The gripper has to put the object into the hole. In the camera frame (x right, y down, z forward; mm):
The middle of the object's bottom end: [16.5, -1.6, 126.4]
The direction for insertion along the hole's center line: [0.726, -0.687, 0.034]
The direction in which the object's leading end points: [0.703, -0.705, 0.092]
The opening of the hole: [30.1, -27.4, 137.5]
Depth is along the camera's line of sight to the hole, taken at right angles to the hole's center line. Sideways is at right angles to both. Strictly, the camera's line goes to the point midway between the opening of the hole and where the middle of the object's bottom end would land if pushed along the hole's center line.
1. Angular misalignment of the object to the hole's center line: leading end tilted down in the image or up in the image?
Up
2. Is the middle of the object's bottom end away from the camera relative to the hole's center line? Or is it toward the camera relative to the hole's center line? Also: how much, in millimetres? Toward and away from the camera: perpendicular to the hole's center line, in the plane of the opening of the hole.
9.7 mm toward
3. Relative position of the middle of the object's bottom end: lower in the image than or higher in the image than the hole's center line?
Lower
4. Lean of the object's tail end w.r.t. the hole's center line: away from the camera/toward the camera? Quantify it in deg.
3° toward
